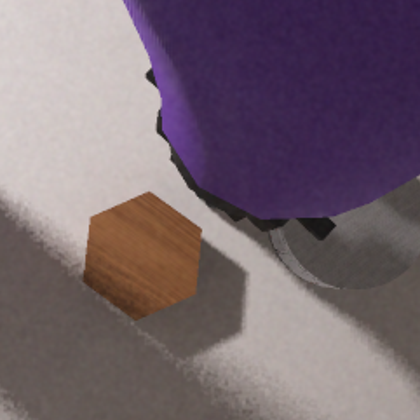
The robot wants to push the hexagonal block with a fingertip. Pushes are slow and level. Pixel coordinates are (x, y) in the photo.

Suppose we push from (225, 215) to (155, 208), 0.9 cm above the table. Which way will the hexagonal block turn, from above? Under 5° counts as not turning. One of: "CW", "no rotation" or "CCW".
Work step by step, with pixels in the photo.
In the photo, it goes mostly left.
The center of mass is at (142, 256).
The push's line passes above the center of mass.
Pushing left, above the center of mass, turns it counterclockwise.
Answer: CCW
